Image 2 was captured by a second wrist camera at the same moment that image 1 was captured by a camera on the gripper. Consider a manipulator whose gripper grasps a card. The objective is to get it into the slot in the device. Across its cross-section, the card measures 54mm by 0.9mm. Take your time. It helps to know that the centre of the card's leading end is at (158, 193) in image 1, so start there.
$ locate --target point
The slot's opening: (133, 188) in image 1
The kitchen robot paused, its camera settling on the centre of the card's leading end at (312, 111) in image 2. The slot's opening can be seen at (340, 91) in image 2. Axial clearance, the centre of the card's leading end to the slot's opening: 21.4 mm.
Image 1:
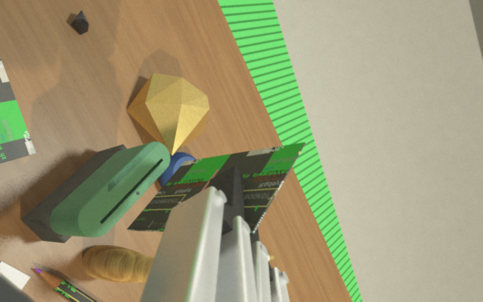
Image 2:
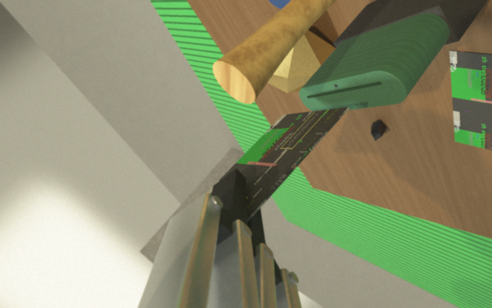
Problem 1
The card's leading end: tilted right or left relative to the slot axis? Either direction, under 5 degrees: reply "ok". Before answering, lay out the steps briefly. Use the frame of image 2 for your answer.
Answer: Leading end at (312, 111)
30 mm back along its center line: (273, 152)
If it were straight, that would be at (276, 154)
The difference has a component of 3.5 px left
At about 2.11 px/mm, that's 3.5 / 2.11 = 1.7 mm
Its tail end leans asin(1.7 / 30) = 3° that way, so its leading end points right
Final answer: ok

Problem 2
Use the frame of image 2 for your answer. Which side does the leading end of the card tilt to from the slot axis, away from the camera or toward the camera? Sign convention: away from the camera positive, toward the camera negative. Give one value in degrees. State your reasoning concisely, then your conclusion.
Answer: If it were straight, the card would be seen about 60° from end-on
It's seen about 60° from end-on
Its tail end leans 60 - 60 = 0°
Final answer: 0

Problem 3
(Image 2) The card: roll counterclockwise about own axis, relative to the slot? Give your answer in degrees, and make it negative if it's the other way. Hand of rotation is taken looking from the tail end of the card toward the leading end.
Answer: 1

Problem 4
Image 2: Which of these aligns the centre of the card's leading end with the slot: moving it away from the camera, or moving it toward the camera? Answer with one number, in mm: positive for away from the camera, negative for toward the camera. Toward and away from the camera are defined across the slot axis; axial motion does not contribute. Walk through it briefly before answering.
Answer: Image 2: leading end at (312, 111), slot at (340, 91)
Image 1: leading end at (158, 193), slot at (133, 188)
Let g be the gap along the axis, d the offset away from image 2's camera, and s the offset to the right in image 2
s ≈ -4.2 mm
In image 2 it looks 16.1 mm out along the axis: 0.82 g + 0.57 d + 0.01 s = 16.1
In image 1 it looks 4.1 mm across the axis (down is positive): -0.89 d - 0.45 s = 4.1
Solving: g = 21.4 mm, d = -2.5 mm
Final answer: 2.5
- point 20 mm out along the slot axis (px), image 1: (151, 186)
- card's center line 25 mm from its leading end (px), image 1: (186, 191)
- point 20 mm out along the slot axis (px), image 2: (318, 117)
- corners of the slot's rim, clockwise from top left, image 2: (306, 96), (379, 81), (381, 84), (308, 98)
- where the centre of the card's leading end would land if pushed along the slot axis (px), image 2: (335, 83)
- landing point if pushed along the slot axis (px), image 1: (138, 195)

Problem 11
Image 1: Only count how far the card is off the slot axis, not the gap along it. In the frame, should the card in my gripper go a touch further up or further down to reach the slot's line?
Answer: up

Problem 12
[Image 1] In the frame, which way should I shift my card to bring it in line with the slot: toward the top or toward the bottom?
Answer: top
